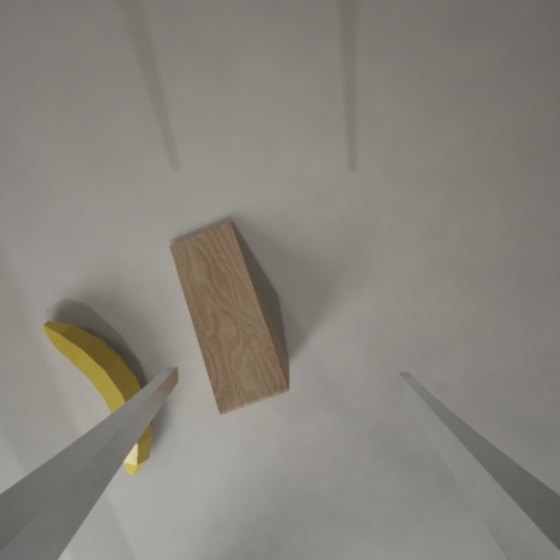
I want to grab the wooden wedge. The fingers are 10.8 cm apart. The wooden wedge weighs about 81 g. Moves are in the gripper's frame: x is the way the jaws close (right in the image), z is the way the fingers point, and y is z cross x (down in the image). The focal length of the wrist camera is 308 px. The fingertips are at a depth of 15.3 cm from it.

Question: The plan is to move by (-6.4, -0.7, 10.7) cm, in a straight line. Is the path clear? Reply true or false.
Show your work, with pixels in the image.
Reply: Path of the gripper's tip: (286, 375) to (211, 308)
Height above the table: 8.6 cm to -2.1 cm
After 10.1 cm, a finger hits the table at (151, 311).
Answer: false

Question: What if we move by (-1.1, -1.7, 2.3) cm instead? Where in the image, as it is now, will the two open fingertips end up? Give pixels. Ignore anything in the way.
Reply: (172, 326) and (363, 329)

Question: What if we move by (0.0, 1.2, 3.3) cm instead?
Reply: (198, 367) and (376, 371)

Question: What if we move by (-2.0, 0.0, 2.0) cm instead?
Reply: (156, 356) and (347, 360)
